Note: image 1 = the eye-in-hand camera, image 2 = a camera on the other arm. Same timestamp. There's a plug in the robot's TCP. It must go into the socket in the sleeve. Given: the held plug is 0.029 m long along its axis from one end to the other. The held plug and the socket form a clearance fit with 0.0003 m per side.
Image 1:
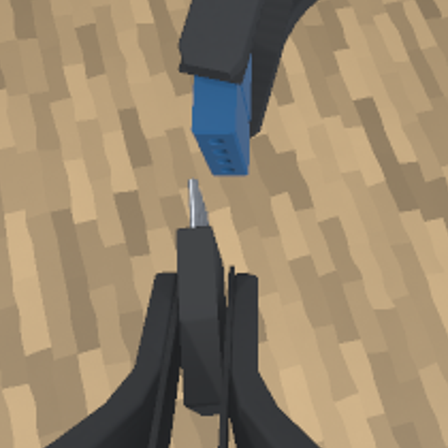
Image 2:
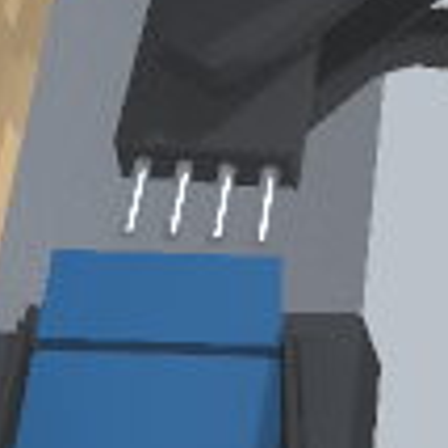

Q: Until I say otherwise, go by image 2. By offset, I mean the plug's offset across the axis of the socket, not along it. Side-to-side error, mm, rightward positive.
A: 1 mm
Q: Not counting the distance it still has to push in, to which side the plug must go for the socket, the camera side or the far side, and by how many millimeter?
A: To the camera side, 3 mm.
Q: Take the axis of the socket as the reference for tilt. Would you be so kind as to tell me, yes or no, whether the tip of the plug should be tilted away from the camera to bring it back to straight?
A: No
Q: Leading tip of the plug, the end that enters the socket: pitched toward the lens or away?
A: Away
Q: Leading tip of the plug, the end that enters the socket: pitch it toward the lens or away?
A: Toward the lens
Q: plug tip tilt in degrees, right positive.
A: -5
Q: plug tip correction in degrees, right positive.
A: 5
